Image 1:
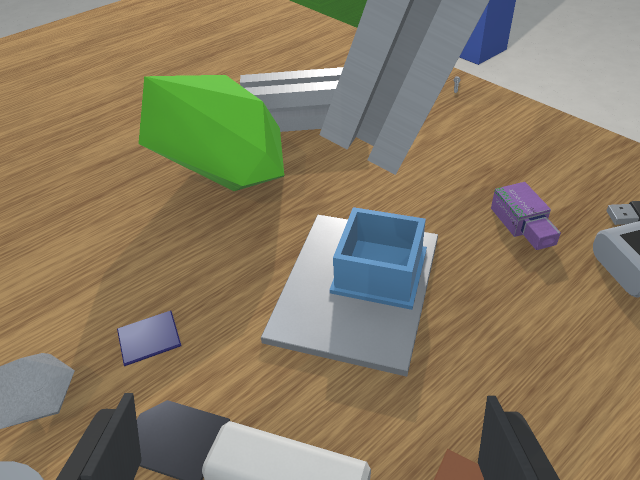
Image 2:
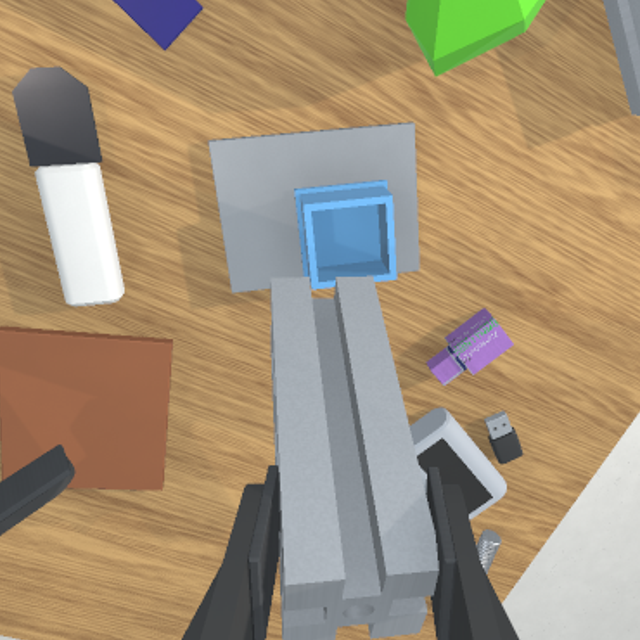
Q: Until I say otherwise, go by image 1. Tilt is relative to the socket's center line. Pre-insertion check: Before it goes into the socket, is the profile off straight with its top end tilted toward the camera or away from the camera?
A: Its top end is tilted 6° toward the camera.
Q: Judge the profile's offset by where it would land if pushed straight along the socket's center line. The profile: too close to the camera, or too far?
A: Too close
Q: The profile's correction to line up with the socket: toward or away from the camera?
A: Away
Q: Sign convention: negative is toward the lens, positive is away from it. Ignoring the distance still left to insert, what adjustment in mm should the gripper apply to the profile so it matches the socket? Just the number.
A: 19.9
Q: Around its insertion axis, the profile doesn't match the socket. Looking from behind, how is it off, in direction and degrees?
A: Clockwise by 6°
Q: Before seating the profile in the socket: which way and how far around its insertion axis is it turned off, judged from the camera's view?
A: clockwise 6°
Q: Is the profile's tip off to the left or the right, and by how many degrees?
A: The left, 19°
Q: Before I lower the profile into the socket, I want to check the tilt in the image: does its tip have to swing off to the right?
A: Yes
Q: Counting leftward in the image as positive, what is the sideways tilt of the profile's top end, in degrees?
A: -19°
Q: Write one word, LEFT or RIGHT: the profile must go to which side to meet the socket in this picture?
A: RIGHT
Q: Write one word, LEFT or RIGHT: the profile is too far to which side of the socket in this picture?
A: LEFT
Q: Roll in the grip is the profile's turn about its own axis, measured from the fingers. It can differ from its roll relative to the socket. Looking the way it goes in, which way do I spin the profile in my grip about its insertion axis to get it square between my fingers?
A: Counterclockwise
